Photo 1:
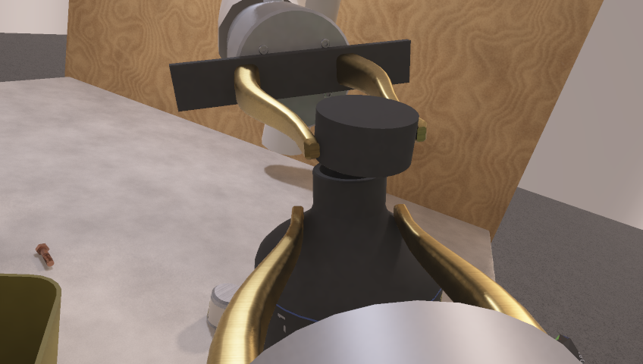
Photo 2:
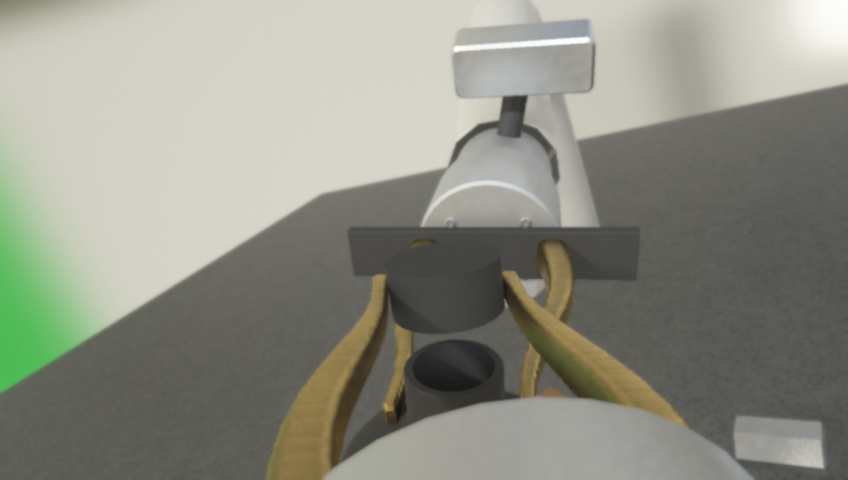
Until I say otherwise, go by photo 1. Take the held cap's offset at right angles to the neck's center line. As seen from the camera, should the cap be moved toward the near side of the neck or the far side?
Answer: far

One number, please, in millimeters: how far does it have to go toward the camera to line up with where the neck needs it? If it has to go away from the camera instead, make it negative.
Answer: -14 mm

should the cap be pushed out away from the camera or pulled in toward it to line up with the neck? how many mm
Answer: pushed out away from the camera, 14 mm

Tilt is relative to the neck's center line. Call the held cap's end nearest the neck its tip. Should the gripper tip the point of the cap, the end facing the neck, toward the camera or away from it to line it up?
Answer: Toward the camera

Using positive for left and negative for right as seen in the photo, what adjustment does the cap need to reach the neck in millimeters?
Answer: +4 mm

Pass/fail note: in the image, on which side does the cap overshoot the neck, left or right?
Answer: Right

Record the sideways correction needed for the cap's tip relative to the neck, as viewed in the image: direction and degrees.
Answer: Right, 5°

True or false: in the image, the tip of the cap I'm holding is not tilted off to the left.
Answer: False

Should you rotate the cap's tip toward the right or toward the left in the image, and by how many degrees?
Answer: Toward the right, 5°
